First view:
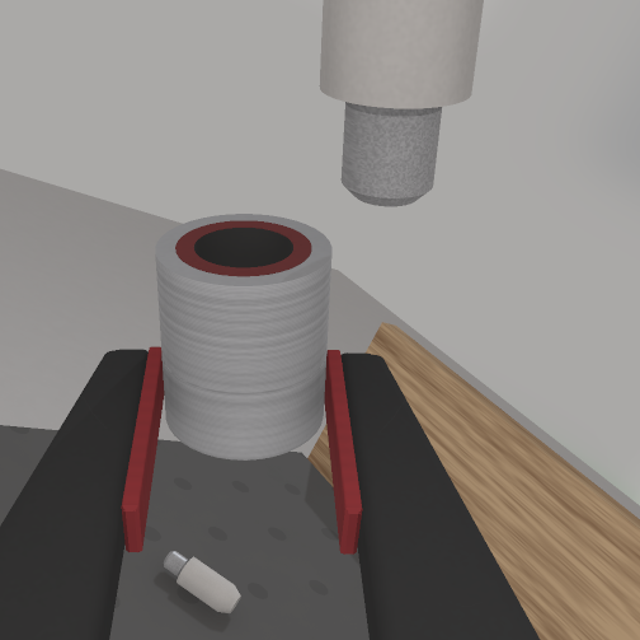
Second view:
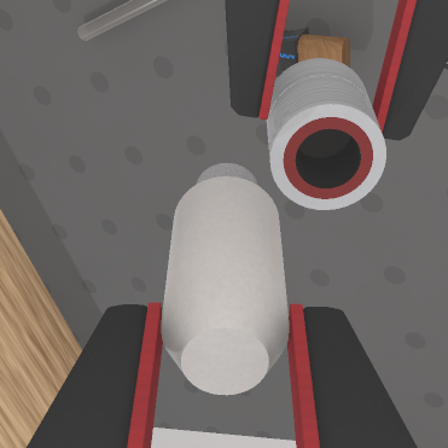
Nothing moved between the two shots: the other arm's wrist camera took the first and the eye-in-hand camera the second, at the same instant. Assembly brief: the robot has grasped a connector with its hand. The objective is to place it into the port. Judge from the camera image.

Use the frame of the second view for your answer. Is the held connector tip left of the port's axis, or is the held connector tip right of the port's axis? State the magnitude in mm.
left, 20.1 mm

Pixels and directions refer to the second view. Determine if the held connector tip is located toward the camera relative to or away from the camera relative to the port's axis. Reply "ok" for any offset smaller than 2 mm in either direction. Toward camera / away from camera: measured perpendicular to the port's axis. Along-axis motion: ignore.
ok

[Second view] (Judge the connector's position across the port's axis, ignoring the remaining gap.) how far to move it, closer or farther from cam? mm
closer, 1.2 mm
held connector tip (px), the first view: (385, 195)
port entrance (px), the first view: (243, 246)
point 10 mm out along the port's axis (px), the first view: (243, 171)
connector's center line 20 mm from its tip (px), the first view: (399, 38)
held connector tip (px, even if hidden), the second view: (227, 187)
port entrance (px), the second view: (328, 159)
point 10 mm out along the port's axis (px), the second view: (333, 183)
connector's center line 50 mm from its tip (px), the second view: (225, 352)
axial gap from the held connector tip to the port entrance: 4.6 mm
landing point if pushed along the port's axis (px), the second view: (227, 176)
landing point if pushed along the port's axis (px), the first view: (383, 226)
